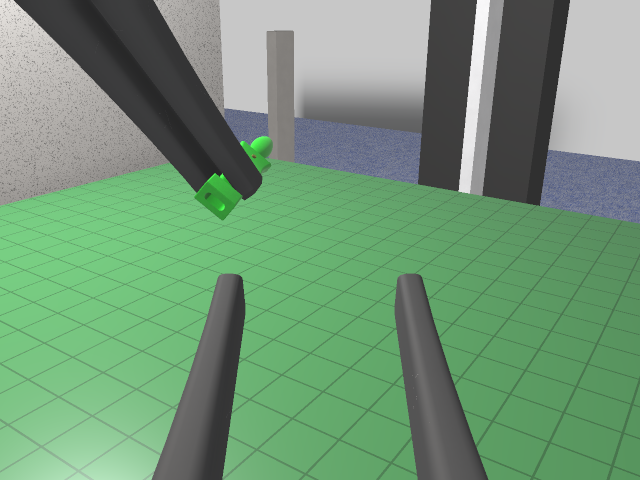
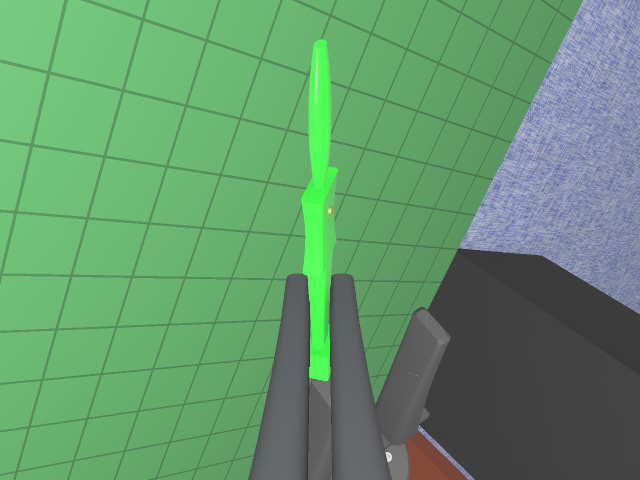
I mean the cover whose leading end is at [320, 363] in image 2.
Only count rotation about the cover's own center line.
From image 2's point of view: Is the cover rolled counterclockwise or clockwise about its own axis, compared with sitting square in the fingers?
clockwise

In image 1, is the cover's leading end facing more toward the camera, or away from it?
toward
